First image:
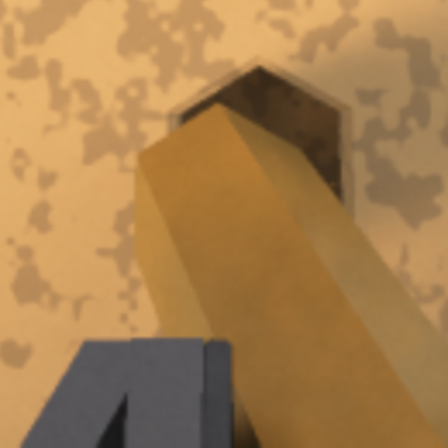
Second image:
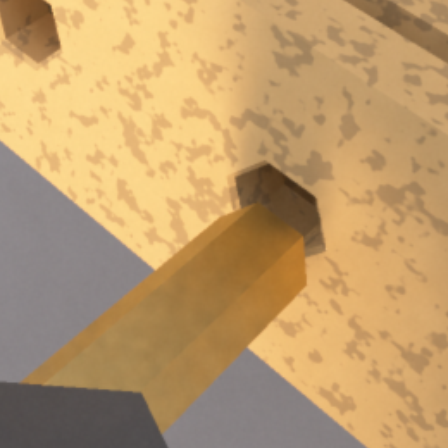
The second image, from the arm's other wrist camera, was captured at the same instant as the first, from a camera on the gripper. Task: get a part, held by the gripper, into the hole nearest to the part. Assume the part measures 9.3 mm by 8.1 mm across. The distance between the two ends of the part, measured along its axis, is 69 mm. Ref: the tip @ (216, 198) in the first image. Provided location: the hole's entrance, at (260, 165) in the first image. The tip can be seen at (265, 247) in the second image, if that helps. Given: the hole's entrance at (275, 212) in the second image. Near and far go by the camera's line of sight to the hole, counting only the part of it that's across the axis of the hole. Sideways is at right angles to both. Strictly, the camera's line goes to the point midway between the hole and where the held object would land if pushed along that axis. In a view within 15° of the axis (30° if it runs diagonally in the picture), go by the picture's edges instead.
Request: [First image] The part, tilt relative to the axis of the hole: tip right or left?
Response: Left
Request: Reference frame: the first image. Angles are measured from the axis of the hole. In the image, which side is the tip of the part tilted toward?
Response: Left
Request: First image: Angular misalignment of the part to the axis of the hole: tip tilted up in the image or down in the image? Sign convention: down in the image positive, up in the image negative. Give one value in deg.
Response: -1.0
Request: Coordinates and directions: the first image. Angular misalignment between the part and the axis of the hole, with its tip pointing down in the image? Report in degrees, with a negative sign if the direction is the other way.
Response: -1.0
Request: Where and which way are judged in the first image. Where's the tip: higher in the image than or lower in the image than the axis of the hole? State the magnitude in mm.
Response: Lower, 1 mm
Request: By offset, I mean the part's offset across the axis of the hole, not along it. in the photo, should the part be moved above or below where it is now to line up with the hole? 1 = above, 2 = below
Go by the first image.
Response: 1
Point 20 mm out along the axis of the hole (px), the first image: (255, 272)
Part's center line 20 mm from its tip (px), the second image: (142, 360)
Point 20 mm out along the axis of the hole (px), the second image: (138, 341)
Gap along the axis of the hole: 2 mm
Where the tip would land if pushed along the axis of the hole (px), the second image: (277, 235)
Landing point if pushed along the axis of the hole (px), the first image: (217, 188)
